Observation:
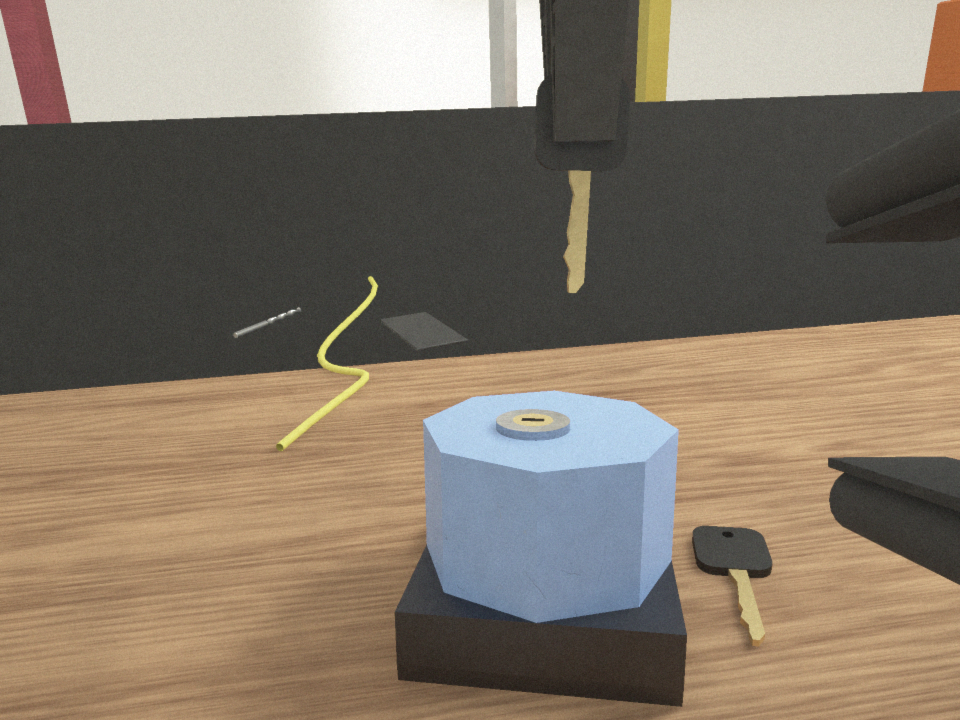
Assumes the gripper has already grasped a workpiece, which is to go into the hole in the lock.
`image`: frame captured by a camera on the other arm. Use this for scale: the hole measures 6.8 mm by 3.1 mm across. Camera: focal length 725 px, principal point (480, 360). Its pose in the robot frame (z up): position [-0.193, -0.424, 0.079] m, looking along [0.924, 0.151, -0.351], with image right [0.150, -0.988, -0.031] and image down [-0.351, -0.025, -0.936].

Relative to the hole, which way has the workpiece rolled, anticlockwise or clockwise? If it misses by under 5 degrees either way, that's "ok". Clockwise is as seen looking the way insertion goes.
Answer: anticlockwise
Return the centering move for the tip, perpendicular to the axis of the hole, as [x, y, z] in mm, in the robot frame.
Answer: [3.2, 10.9, -0.4]
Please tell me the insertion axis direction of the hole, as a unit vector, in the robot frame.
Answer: [-0.13, 0.00, -0.99]
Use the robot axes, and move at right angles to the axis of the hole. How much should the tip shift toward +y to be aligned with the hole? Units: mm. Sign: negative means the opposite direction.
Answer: +11
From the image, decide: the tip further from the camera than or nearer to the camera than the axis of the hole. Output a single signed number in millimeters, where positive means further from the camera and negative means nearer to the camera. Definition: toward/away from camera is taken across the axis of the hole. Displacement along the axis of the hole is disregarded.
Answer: -4
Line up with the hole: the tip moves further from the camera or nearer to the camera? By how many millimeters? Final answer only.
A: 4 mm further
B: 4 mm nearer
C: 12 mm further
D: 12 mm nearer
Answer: A
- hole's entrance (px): (532, 419)
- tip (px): (571, 292)
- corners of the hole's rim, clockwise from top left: (522, 417), (544, 418), (544, 421), (521, 421)
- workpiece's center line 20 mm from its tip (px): (575, 219)
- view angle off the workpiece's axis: 82.7 degrees
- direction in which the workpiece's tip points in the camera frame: [-0.03, 0.97, 0.22]
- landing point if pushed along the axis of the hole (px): (569, 424)
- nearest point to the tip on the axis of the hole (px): (533, 290)
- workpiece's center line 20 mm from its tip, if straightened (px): (572, 219)
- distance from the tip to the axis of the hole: 11 mm
